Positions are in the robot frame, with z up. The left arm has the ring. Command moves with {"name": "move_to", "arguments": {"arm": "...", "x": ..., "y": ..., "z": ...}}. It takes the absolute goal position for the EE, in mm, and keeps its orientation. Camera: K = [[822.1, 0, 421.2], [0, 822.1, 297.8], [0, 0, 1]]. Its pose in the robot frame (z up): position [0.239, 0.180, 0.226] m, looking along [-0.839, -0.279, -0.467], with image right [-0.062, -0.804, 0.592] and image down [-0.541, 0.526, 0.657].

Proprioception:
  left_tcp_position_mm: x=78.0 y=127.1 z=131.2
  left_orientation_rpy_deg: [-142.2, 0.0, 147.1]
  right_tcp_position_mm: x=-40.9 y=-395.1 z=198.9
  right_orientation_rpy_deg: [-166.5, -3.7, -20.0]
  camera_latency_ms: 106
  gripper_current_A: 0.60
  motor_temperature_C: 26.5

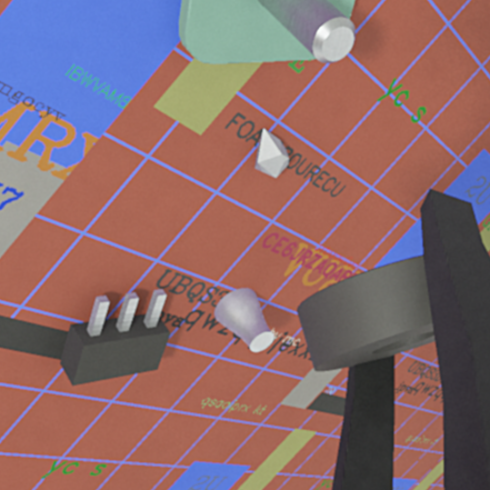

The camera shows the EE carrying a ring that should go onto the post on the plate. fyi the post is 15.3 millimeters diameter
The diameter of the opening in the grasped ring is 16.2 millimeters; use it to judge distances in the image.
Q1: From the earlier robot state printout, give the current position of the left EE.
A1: x=78.0 y=127.1 z=131.2
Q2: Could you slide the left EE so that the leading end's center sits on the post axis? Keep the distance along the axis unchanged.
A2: {"name": "move_to", "arguments": {"arm": "left", "x": 66.1, "y": 85.1, "z": 131.2}}
